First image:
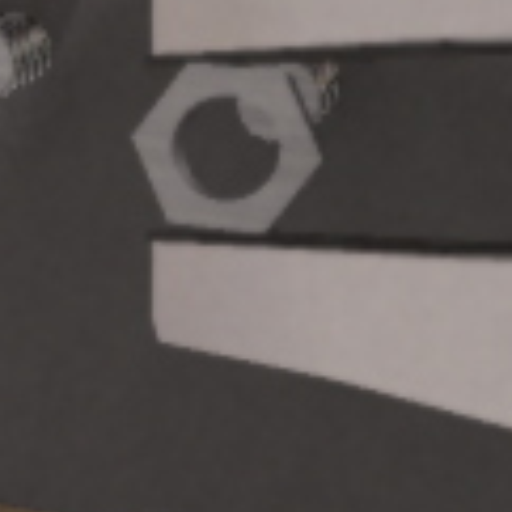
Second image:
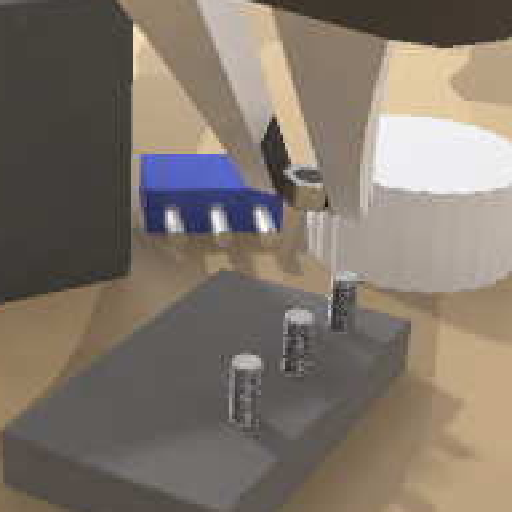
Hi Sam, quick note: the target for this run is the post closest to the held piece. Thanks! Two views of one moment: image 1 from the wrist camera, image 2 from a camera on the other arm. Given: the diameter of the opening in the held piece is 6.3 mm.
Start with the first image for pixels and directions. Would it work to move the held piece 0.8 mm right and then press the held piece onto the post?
No. That move goes the wrong way. Tilt the held piece's back end 7° toward the bottom of the picture, pivoting on its leading end. Shift the held piece 0.8 mm left. Then slide it straight on.
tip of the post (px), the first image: (277, 100)
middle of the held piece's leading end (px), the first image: (236, 147)
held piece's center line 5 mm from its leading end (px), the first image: (225, 147)
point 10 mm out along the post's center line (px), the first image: (257, 117)
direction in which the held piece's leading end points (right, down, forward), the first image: [0.36, 0.00, 0.93]
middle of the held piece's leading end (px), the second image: (306, 199)
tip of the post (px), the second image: (299, 315)
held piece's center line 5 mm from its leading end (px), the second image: (310, 176)
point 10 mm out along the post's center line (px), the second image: (302, 270)
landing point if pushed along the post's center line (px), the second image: (297, 317)
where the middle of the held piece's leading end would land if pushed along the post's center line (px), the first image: (288, 102)

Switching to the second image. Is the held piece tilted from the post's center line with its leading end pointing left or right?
left

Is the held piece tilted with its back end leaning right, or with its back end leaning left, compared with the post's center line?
right

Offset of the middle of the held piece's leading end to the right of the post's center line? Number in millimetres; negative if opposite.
-0.3
